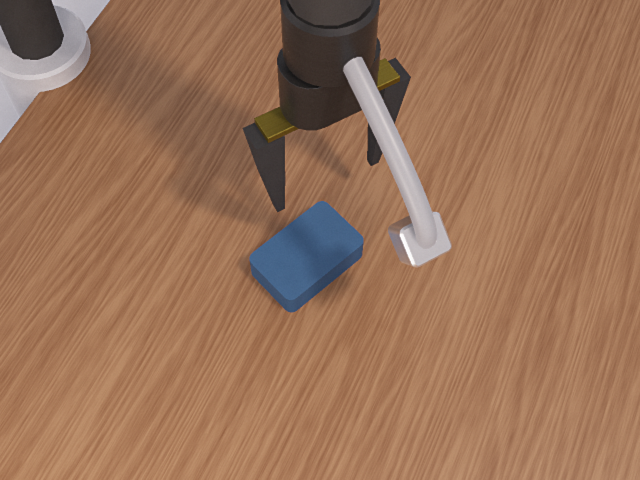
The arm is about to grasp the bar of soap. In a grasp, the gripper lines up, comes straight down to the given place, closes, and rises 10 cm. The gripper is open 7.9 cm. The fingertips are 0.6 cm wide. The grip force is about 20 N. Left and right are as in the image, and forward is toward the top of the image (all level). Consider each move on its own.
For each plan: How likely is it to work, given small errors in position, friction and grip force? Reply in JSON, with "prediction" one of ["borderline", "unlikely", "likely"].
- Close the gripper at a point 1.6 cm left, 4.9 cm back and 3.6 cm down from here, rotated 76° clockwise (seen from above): {"prediction": "likely"}
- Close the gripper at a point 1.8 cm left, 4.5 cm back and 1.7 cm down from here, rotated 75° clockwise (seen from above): {"prediction": "unlikely"}
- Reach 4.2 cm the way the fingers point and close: {"prediction": "unlikely"}
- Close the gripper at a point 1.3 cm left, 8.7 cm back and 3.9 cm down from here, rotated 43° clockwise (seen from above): {"prediction": "unlikely"}
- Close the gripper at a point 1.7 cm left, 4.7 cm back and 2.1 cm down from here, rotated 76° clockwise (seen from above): {"prediction": "borderline"}
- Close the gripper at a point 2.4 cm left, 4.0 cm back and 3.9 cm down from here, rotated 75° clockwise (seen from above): {"prediction": "likely"}
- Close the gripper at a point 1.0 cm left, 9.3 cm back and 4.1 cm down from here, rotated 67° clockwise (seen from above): {"prediction": "unlikely"}
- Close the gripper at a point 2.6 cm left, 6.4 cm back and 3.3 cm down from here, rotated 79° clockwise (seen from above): {"prediction": "likely"}
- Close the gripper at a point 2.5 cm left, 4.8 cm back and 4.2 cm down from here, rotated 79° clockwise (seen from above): {"prediction": "likely"}
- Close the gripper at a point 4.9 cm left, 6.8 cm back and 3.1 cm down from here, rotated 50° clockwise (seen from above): {"prediction": "unlikely"}
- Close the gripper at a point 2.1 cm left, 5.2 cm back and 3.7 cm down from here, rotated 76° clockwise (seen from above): {"prediction": "likely"}
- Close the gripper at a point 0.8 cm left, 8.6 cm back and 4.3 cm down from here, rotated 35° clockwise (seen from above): {"prediction": "unlikely"}
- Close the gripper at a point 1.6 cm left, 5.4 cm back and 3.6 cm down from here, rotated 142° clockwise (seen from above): {"prediction": "unlikely"}
